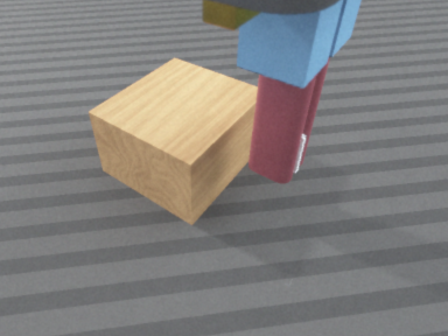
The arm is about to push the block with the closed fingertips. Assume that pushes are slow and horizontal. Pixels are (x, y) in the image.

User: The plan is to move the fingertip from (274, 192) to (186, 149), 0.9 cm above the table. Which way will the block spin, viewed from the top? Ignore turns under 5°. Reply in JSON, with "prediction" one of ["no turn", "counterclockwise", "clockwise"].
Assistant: {"prediction": "no turn"}
